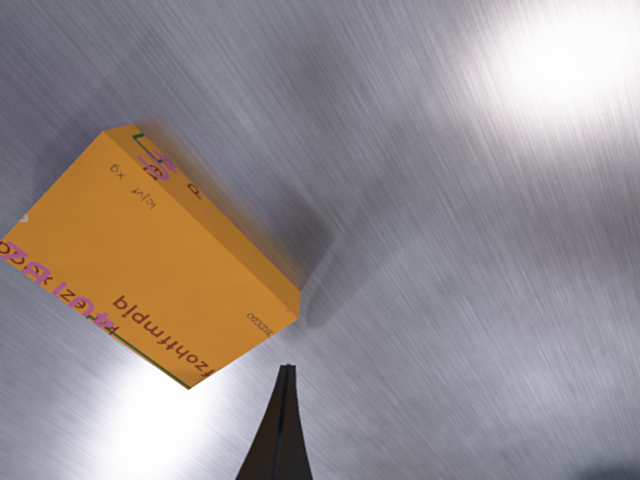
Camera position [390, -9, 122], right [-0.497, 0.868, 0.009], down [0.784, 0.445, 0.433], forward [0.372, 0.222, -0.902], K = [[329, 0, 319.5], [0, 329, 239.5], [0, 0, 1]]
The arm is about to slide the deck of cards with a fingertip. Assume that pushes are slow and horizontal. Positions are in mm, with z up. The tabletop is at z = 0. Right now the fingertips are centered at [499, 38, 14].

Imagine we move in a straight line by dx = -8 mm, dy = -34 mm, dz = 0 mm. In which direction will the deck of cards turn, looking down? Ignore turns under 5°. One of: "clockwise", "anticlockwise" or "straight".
straight

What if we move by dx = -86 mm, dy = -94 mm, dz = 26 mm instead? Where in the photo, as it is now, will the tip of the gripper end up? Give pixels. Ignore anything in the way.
[79, 68]

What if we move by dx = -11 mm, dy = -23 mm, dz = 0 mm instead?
[253, 336]
